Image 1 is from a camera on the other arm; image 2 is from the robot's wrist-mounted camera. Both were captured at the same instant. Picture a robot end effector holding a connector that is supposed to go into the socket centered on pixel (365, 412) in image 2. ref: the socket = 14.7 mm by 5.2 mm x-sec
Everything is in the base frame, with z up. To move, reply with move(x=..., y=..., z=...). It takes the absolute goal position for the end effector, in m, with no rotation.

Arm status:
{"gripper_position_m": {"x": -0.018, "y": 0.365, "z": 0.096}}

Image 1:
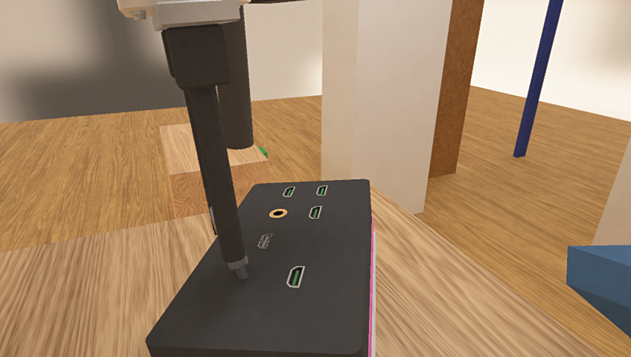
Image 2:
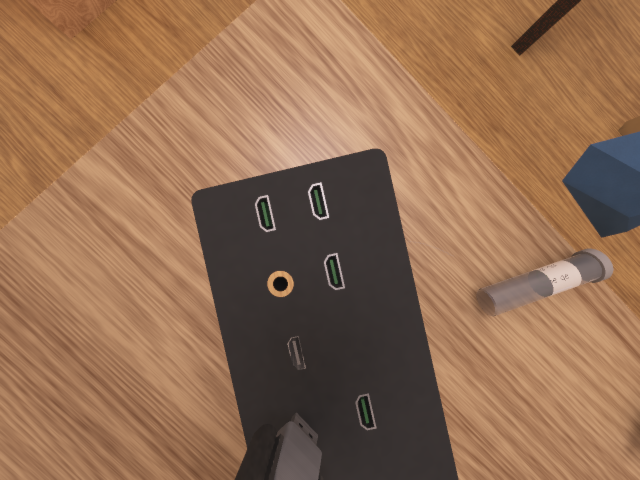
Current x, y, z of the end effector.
{"x": -0.018, "y": 0.365, "z": 0.096}
